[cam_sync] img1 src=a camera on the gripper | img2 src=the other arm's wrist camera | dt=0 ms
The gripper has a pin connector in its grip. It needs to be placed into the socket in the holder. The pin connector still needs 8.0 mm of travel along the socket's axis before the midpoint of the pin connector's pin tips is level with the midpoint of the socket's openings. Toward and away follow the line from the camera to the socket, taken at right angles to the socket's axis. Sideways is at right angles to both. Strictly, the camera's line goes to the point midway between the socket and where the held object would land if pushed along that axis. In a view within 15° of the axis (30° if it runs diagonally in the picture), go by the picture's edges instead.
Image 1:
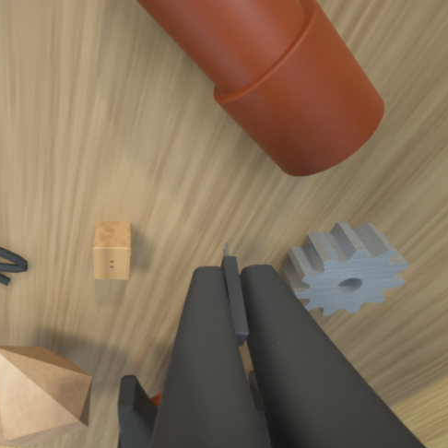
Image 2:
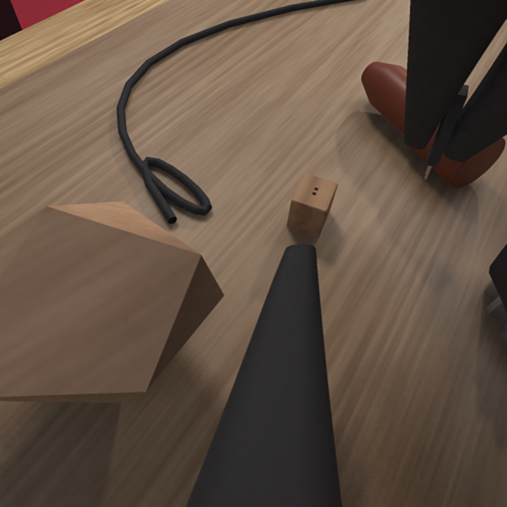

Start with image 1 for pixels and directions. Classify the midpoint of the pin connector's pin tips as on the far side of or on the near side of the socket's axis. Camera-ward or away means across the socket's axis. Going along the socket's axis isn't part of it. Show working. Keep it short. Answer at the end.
Image 1: tip at (225, 246), socket at (112, 264)
Image 2: tip at (426, 175), socket at (315, 191)
Let g be the gap along the axis, d the offset away from image 1's camera, and s the offset to the right in image 1
s ≈ 37.3 mm
In image 1 it looks -7.0 mm out along the axis: 0.69 g + 0.71 d - 0.15 s = -7.0
In image 2 it looks 13.9 mm out along the axis: 0.71 g - 0.7 d + 0.04 s = 13.9
Solving: g = 7.9 mm, d = -9.7 mm
Answer: near side
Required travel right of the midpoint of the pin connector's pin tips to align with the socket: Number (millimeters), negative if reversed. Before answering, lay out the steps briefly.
Tip at (225, 246), socket at (112, 264)
Gap along the axis ≈ 8.0 mm
Pushed straight in, it lands at (220, 230)
Its miss has a component of 110.8 px right
Scale that way ≈ 2.97 px/mm
Offset = 110.8 / 2.97 = 37.3 mm
Answer: -37.3
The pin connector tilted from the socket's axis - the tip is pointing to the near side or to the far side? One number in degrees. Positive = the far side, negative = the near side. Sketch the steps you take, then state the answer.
If it were straight, the pin connector would be seen about 43° from end-on
It's seen about 43° from end-on
Its rear end leans 43 - 43 = 0°
Answer: 0
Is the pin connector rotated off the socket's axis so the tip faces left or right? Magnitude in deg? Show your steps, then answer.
Tip at (225, 246)
30 mm back along its center line: (236, 327)
If it were straight, that would be at (248, 325)
The difference has a component of 12.1 px left
At about 4.26 px/mm, that's 12.1 / 4.26 = 2.8 mm
Its rear end leans asin(2.8 / 30) = 5° that way, so its tip points right
Answer: 5 deg right
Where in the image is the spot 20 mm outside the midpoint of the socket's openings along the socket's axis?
(110, 307)
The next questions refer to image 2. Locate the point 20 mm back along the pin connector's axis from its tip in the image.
(445, 129)
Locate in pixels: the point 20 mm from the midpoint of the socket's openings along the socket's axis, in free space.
(326, 147)
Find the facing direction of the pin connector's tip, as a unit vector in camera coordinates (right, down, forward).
[0.04, 0.58, 0.81]
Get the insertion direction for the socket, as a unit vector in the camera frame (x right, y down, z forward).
[-0.05, 0.58, 0.81]
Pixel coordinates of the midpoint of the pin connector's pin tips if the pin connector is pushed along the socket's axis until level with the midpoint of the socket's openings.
(417, 191)
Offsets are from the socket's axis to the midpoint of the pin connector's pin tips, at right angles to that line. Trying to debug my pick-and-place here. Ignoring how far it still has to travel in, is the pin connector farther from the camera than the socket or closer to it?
Farther
